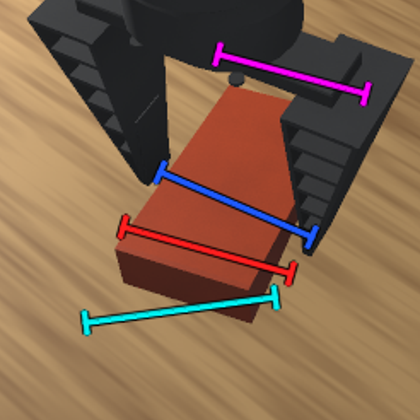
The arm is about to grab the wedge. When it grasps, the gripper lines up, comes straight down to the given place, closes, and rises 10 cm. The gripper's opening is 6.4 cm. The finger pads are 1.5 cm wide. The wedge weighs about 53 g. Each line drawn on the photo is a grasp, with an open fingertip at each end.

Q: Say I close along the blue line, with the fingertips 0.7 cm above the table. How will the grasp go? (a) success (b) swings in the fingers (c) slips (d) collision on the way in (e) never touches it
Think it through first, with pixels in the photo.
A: Open fingertips: [160, 172] and [311, 237]
Way in: clear.
The fingers overlap it by 0.9 cm from their tips.
Width at the pads: 5.0 cm
Once gripped, the pads press on it about 5° from head-on.
Weight: about 53 g
Center of mass: [225, 209], 0.4 cm horizontally from the middle of where it's gripped
The pads can hold that.
Answer: a
